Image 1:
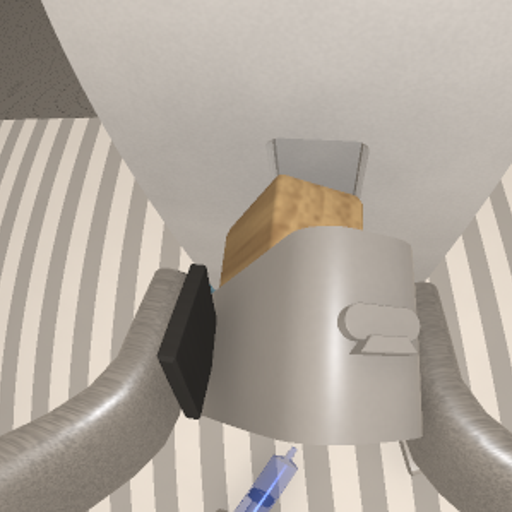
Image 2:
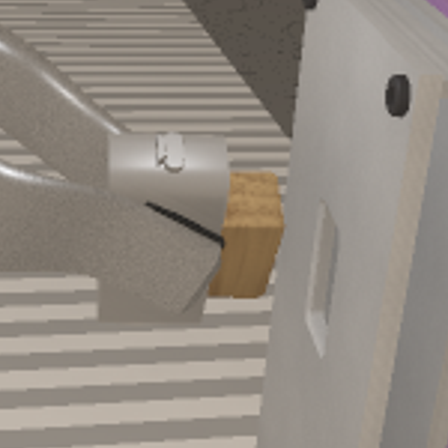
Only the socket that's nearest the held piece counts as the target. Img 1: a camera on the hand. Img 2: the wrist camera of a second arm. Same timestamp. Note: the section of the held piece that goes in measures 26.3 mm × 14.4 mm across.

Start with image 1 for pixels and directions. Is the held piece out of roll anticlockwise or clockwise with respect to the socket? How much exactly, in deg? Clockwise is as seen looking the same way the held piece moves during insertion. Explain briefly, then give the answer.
Across its leading end, its midline runs from (250, 205) to (322, 225)
Matched to the socket, that would run from (248, 213) to (327, 218)
So it's rolled about 27° clockwise
Final answer: clockwise, 27°
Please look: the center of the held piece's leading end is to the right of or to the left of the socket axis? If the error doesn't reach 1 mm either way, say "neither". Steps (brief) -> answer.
Leading end at (287, 216), socket at (317, 184)
Gap along the axis ≈ 10.7 mm
Pushed straight in, it lands at (292, 164)
Its miss has a component of 26.1 px to the left
Scale that way ≈ 5.23 px/mm
Offset = 26.1 / 5.23 = 5.0 mm
Final answer: left
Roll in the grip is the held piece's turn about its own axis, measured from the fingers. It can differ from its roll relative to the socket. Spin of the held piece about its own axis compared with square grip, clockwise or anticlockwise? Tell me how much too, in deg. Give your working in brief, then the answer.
Across its leading end, its midline runs from (250, 205) to (322, 225)
Square in the fingers, that would run from (248, 213) to (327, 218)
So it's rolled about 27° clockwise
Final answer: clockwise, 27°
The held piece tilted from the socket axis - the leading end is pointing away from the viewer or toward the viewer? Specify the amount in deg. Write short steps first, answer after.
If it were straight, the held piece would be seen about 65° from end-on
It's seen about 65° from end-on
Its tail end leans 65 - 65 = 0°
Final answer: 0°
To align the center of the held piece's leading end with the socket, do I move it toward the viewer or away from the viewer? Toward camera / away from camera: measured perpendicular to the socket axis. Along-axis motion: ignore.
away
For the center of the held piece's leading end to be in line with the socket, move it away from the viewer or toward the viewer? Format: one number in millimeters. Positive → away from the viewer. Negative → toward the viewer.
+6.7
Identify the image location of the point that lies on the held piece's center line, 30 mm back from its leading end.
(276, 394)
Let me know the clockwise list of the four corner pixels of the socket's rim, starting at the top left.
(271, 140), (364, 145), (352, 215), (281, 212)
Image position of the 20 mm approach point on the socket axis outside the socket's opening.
(312, 281)
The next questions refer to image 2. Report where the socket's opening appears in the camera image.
(321, 277)
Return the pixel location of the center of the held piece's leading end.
(270, 236)
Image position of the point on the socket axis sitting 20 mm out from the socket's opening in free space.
(226, 276)
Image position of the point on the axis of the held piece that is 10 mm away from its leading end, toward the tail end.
(222, 235)
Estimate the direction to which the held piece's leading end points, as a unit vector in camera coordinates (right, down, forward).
[1.00, 0.02, 0.09]
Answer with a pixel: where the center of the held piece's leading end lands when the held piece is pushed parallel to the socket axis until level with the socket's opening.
(320, 237)
